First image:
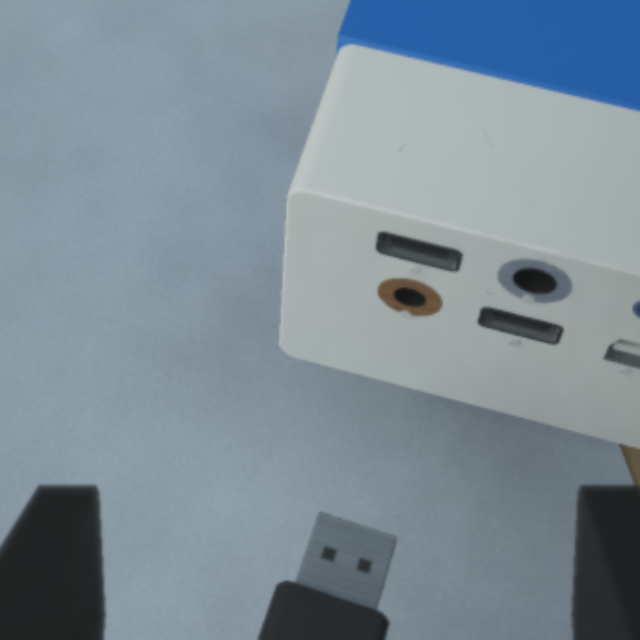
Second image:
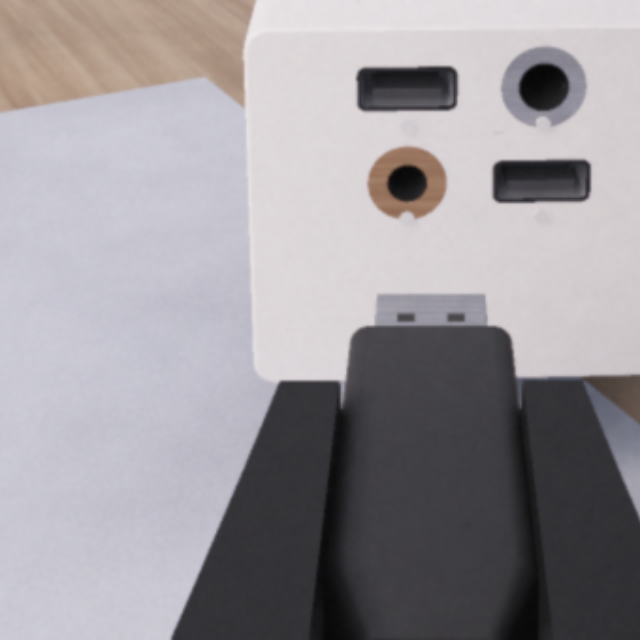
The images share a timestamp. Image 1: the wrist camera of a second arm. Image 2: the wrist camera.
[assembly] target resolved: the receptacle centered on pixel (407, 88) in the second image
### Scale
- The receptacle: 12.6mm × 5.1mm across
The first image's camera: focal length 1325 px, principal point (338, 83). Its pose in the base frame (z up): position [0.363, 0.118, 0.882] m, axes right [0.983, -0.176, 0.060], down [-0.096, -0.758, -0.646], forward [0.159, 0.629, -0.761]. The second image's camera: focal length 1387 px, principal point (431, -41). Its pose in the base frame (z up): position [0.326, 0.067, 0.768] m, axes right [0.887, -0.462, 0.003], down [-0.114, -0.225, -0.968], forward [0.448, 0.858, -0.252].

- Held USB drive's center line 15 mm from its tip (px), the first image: (326, 628)
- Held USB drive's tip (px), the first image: (357, 529)
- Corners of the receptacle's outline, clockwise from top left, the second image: (361, 72), (452, 70), (452, 105), (361, 106)
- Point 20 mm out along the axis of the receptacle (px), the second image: (412, 143)
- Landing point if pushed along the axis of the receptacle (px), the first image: (419, 287)
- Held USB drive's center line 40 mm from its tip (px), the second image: (431, 548)
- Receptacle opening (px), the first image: (418, 251)
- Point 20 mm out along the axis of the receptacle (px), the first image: (390, 358)
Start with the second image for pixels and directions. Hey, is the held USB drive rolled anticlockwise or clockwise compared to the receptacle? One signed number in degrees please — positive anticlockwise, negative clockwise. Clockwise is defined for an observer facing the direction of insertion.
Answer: 0
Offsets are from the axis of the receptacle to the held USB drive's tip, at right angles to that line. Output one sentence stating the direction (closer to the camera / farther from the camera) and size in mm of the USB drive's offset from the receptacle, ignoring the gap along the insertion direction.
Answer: The USB drive is 10.5 mm farther from the camera.
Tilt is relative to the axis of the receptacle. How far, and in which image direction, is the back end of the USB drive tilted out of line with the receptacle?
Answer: 3° to the left
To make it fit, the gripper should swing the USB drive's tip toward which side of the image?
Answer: Left
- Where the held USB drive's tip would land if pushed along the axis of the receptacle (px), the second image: (416, 158)
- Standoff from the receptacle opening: 42.9 mm
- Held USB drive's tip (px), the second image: (431, 310)
